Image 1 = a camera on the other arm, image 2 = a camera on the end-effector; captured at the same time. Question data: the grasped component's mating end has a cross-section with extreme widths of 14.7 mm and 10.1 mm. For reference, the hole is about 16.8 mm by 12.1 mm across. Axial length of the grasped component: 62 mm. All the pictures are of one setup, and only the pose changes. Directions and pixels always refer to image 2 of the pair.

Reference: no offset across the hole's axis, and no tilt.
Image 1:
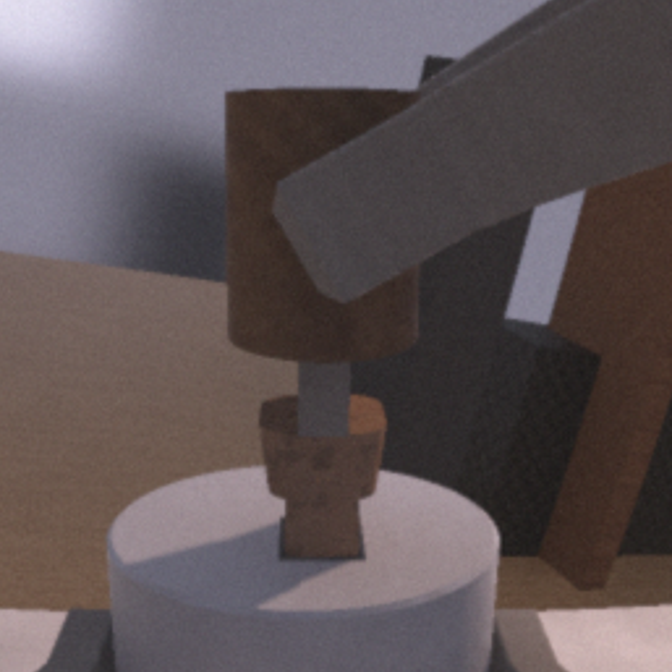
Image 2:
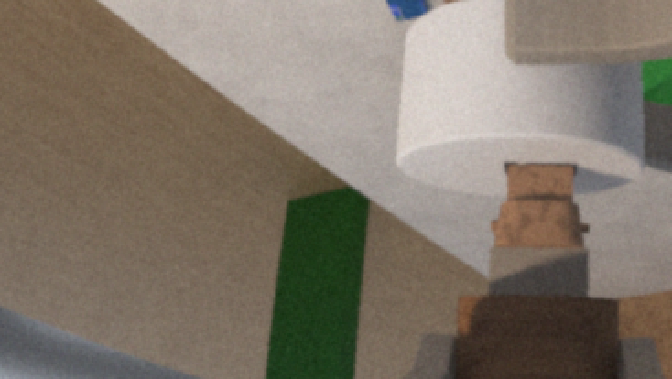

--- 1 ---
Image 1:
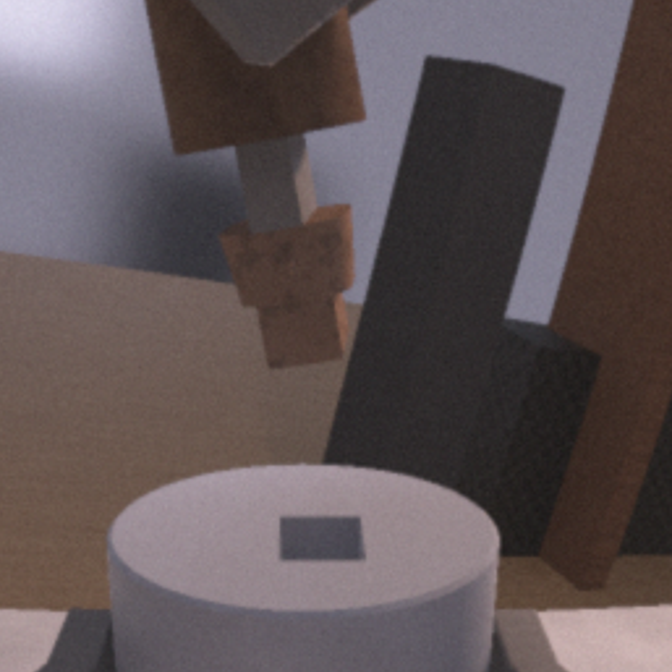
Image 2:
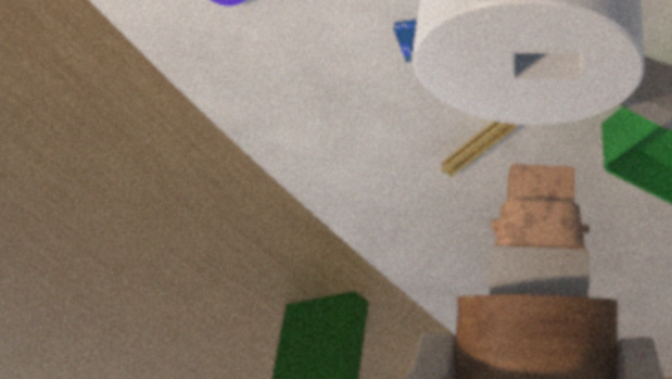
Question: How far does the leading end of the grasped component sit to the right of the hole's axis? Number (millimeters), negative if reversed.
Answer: -1.0

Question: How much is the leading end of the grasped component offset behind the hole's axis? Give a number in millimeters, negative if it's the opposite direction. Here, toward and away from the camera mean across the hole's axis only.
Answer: 1.6

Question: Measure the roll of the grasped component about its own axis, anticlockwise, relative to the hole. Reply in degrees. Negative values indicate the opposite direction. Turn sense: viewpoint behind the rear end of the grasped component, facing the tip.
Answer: -5.6

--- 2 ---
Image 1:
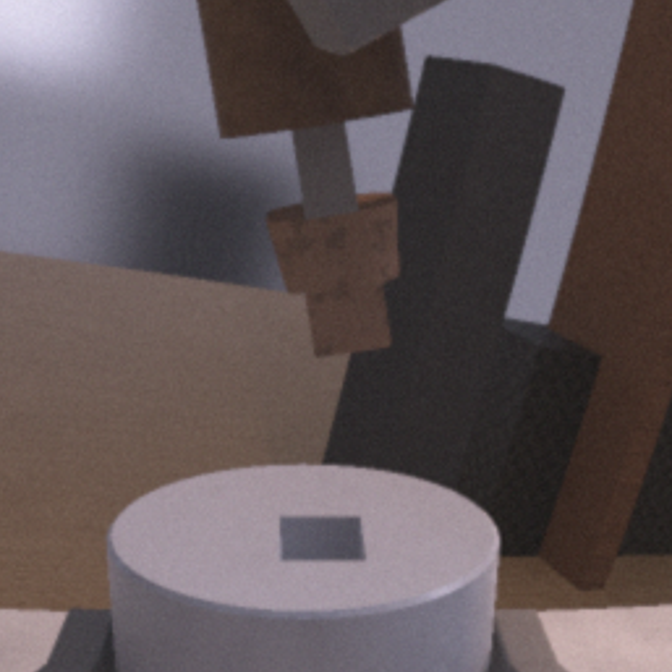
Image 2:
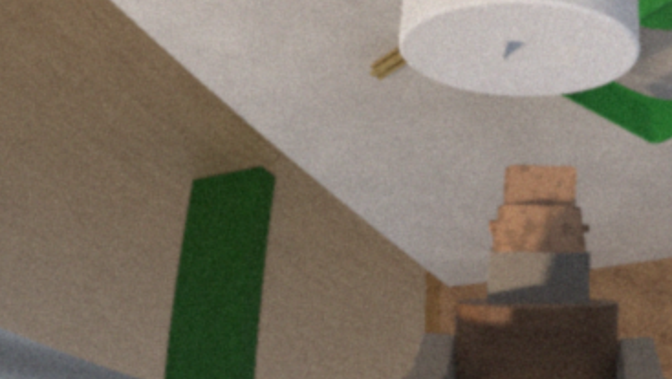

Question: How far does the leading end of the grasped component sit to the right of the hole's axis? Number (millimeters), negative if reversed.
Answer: 0.3

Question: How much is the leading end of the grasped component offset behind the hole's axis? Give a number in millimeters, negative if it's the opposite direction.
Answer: -3.9

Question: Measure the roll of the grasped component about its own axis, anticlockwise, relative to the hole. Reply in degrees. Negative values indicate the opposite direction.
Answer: -0.2

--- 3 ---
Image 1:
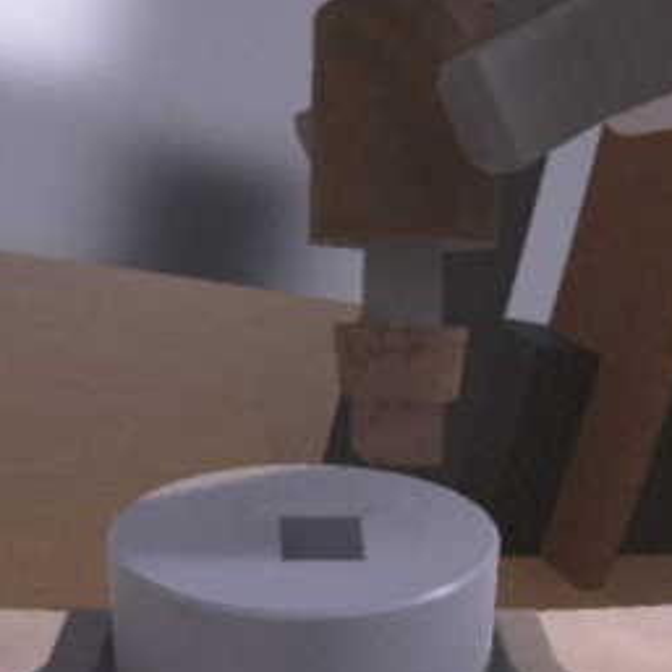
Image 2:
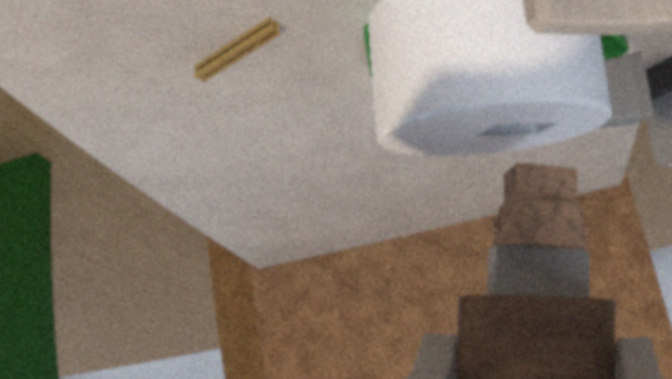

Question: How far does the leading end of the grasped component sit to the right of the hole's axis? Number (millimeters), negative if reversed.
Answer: 4.3

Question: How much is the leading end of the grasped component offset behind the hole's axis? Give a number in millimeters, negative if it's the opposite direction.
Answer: -9.3

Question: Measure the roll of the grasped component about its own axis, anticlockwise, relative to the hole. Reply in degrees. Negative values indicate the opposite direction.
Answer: 7.0

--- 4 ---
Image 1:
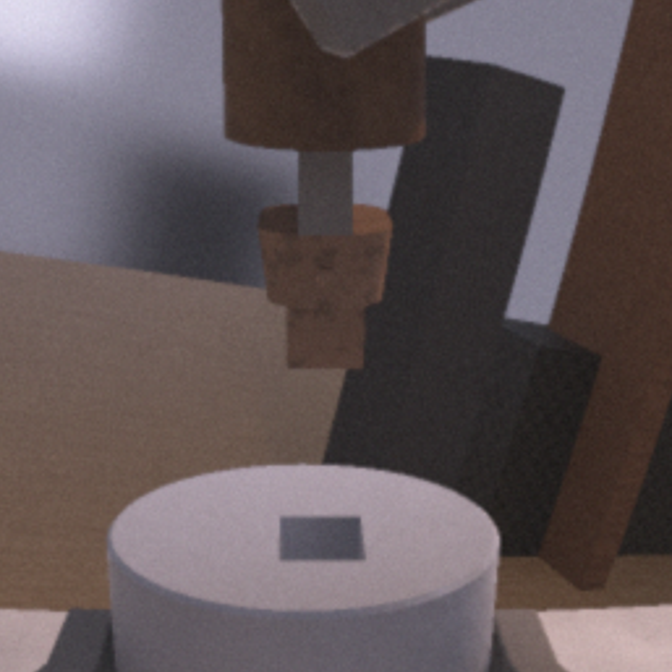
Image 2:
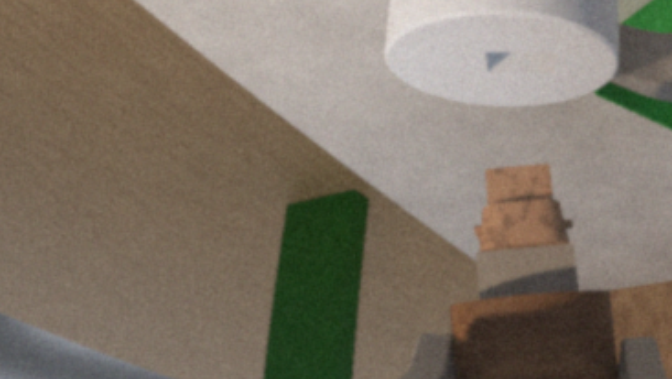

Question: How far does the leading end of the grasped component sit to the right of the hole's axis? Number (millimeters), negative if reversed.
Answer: 0.0

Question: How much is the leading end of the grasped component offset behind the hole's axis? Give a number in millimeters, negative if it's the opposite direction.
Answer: -0.2

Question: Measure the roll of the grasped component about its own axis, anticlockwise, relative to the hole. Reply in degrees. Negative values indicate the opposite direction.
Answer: 0.0

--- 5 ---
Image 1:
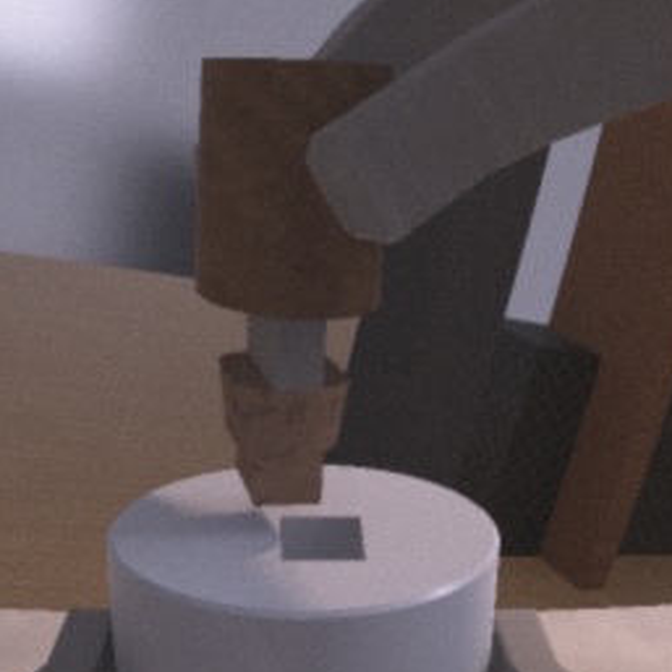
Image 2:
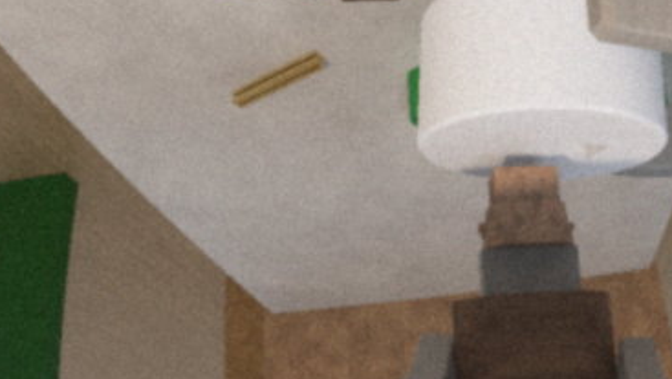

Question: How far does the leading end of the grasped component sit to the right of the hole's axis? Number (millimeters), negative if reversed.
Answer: -10.5

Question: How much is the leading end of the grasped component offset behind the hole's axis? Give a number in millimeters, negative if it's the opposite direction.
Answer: 2.2

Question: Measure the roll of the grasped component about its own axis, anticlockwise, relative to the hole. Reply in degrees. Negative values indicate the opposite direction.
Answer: 13.2
